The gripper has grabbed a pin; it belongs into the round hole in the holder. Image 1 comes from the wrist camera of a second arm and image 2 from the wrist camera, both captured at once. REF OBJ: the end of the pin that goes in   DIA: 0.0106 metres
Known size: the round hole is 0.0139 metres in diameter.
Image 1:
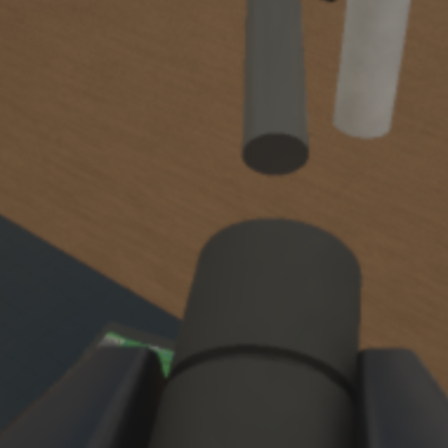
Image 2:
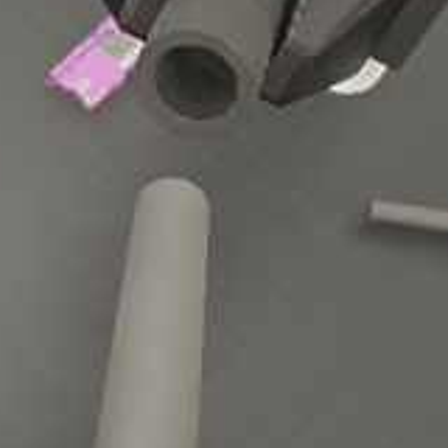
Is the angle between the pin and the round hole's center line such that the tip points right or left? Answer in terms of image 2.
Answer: left

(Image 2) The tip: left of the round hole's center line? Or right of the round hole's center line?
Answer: right

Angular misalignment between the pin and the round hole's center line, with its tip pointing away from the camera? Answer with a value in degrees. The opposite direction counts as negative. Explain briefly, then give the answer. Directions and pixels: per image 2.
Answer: If it were straight, the pin would be seen about 42° from end-on
It's seen about 35° from end-on
Its back end leans 42 - 35 = 7° towards the camera, so its tip points away from the camera
Answer: 7
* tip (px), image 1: (275,155)
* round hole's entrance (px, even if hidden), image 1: (280,271)
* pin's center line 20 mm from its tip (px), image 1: (274,68)
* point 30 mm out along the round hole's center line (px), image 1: (301,123)
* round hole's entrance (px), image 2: (194,87)
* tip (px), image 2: (172,209)
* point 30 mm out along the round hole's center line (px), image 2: (148,202)
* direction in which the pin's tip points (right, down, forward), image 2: [0.01, -0.64, 0.77]
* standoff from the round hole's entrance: 25.7 mm
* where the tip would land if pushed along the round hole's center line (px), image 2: (208,111)
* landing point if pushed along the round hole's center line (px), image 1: (252,285)

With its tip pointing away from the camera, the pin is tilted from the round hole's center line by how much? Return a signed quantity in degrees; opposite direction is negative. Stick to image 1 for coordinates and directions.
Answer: 8

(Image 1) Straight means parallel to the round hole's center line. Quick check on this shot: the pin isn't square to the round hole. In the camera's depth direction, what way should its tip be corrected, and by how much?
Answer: Toward the camera, 8°

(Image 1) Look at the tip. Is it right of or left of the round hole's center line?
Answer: left

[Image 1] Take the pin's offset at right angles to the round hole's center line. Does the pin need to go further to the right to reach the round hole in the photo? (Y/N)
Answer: Y
